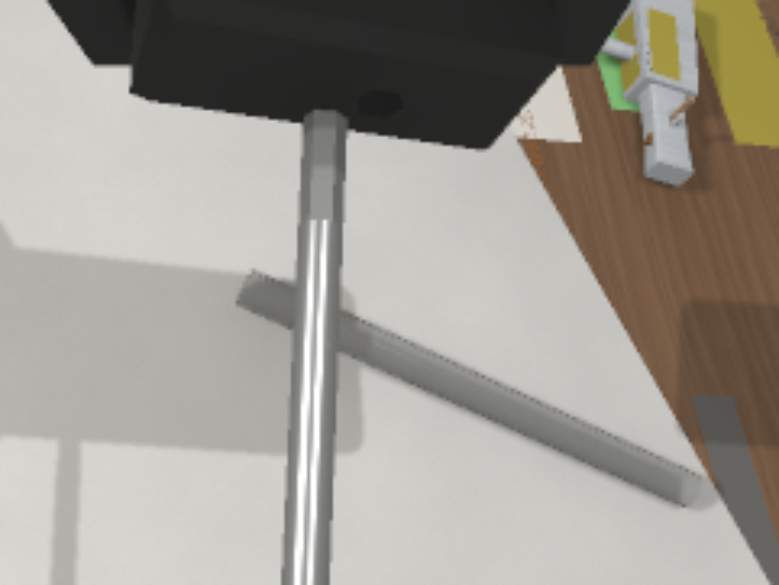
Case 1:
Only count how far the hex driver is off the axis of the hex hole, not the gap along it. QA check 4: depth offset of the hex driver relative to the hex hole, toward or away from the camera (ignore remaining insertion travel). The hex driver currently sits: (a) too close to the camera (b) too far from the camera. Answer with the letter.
a

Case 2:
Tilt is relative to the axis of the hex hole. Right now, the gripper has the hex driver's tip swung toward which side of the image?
Right

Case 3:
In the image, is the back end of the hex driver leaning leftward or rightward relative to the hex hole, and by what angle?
Leftward, 4°

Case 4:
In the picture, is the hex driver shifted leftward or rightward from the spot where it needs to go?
It's shifted leftward.

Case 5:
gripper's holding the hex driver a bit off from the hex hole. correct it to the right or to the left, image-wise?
to the right

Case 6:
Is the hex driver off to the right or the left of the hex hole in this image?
The left

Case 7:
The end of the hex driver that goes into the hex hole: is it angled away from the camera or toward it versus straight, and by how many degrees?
Toward the camera, 10°

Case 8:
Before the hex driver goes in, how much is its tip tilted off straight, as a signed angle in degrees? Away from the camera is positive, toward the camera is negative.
-10°
